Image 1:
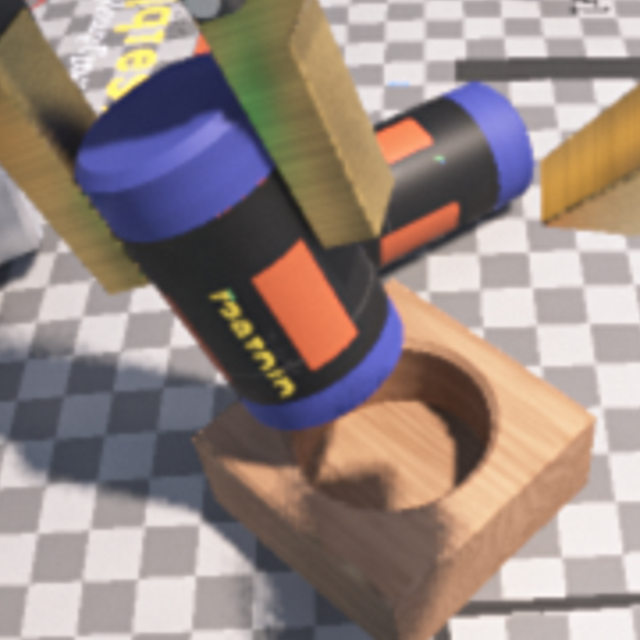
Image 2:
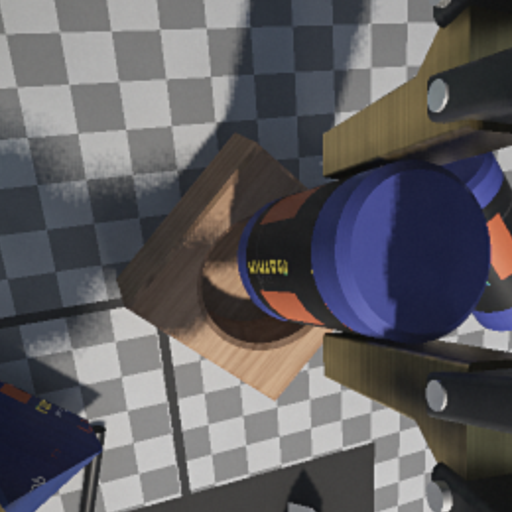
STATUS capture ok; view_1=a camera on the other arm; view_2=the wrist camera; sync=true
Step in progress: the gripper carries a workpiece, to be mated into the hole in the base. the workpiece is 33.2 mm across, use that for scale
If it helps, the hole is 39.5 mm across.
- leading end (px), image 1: x=325, y=365
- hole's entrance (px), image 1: x=390, y=419
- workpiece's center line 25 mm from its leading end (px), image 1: x=265, y=272
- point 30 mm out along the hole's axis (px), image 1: x=378, y=315
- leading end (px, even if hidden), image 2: x=295, y=259
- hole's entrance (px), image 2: x=270, y=283
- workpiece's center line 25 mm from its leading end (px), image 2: x=335, y=257
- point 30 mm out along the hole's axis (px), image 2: x=307, y=323
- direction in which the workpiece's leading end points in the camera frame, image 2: [-0.42, -0.03, 0.91]
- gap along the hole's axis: 13.5 mm
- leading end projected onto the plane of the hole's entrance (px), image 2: x=279, y=245
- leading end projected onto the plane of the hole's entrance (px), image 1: x=334, y=409
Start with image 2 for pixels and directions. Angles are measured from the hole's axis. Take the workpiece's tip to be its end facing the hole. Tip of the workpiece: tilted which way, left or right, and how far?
3° to the left
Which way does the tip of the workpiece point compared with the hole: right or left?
Left
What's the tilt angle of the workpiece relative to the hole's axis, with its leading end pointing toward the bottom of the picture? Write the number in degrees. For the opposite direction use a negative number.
18
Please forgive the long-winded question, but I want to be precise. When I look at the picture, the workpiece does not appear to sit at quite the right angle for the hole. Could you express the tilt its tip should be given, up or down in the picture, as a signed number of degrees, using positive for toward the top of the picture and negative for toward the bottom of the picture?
+18°
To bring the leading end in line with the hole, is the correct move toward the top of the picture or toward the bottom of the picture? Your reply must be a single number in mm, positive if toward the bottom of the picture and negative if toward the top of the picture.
11.3
